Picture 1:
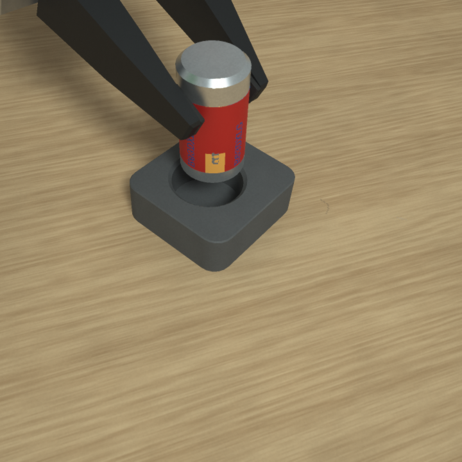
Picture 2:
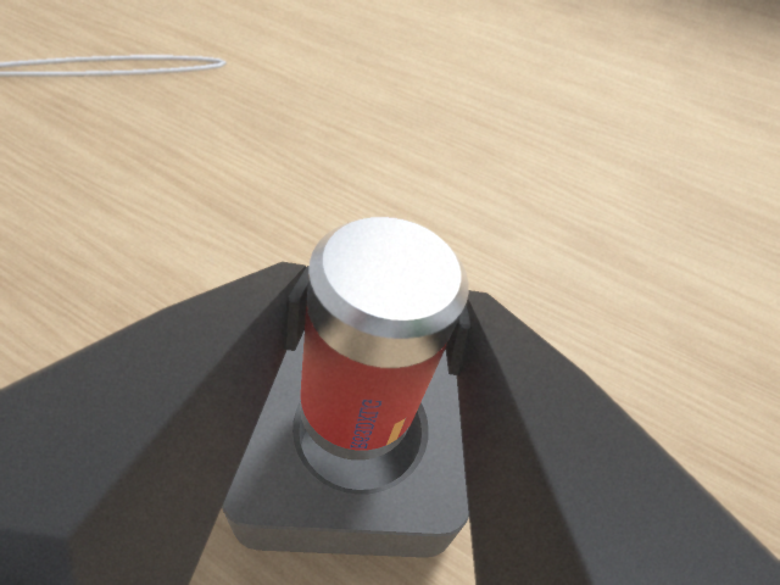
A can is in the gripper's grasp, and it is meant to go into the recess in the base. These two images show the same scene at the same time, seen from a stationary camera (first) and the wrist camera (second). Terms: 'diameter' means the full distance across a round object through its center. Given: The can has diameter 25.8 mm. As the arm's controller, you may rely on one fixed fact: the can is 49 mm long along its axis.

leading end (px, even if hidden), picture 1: [212, 162]
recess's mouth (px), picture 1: [207, 177]
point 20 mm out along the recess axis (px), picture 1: [210, 140]
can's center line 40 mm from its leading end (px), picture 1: [213, 81]
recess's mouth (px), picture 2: [361, 424]
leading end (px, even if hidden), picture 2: [355, 408]
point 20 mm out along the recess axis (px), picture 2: [368, 382]
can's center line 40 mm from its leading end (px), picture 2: [383, 299]
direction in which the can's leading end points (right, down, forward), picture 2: [-0.17, 0.64, 0.75]
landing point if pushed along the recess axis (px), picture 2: [354, 423]
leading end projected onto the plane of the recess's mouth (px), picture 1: [211, 175]

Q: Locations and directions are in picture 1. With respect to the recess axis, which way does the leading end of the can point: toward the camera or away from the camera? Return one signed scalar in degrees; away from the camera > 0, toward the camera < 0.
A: 3

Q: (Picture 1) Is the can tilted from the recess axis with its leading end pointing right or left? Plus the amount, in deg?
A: right, 2°

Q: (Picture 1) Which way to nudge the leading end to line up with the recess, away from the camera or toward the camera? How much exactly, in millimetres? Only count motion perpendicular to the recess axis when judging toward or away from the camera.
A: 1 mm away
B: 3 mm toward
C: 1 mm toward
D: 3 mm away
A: C

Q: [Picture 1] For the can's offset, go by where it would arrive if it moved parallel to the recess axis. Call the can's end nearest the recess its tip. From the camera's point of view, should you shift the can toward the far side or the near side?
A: The near side

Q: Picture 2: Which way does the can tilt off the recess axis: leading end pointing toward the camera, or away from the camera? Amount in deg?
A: 0°
